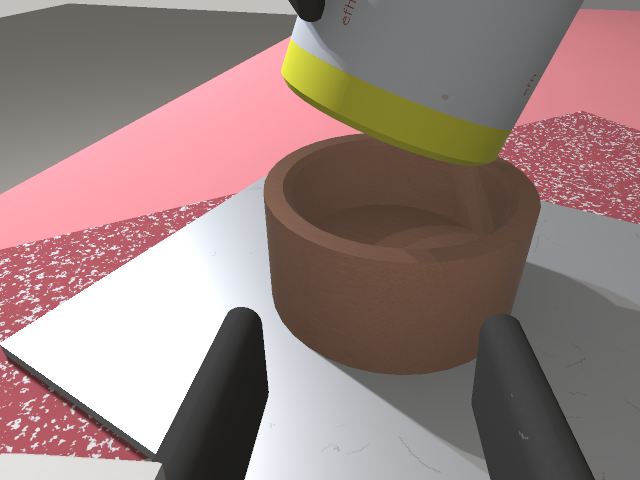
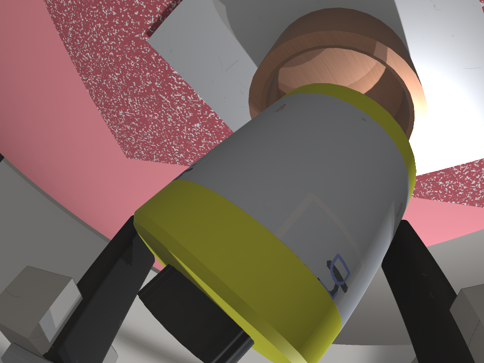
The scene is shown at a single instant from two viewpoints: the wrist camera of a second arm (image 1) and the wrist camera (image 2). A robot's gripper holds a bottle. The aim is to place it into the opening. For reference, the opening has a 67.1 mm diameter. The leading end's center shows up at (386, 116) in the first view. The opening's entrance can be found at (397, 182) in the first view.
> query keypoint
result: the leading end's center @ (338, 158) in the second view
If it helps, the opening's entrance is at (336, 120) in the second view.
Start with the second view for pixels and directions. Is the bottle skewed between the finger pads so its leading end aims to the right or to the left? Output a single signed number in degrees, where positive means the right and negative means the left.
36
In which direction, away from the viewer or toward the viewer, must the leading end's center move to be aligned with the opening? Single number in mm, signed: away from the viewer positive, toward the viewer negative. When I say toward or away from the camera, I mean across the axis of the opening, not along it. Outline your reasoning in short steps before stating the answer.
The second view: leading end at (338, 158), opening at (336, 120)
The first view: leading end at (386, 116), opening at (397, 182)
Let g be the gap along the axis, d the offset away from the second view's camera, and s the offset to the right in the second view
s ≈ 3.3 mm
In the second view it looks 15.0 mm out along the axis: 0.59 g + 0.81 d - 0.02 s = 15.0
In the first view it looks 18.7 mm out along the axis: 0.89 g + 0.38 d - 0.25 s = 18.7
Solving: g = 20.3 mm, d = 3.8 mm
Answer: -3.8
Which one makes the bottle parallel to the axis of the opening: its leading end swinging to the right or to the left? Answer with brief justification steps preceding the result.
Leading end at (338, 158)
50 mm back along its center line: (262, 249)
If it were straight, that would be at (316, 276)
The difference has a component of 59.4 px to the left
At about 3.31 px/mm, that's 59.4 / 3.31 = 17.9 mm
Its back end leans asin(17.9 / 50) = 21° that way, so its leading end points to the right
Answer: left
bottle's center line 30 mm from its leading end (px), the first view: (432, 8)
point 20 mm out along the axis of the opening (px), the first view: (403, 120)
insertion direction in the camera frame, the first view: [0.01, 0.83, 0.56]
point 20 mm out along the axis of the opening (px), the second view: (331, 149)
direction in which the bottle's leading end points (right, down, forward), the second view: [0.65, -0.60, 0.46]
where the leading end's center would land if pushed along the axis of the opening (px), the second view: (342, 127)
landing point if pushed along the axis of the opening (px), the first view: (382, 179)
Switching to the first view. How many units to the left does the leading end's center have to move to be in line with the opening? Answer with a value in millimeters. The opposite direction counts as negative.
-4.8
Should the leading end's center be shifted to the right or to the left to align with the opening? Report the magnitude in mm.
right, 4.8 mm
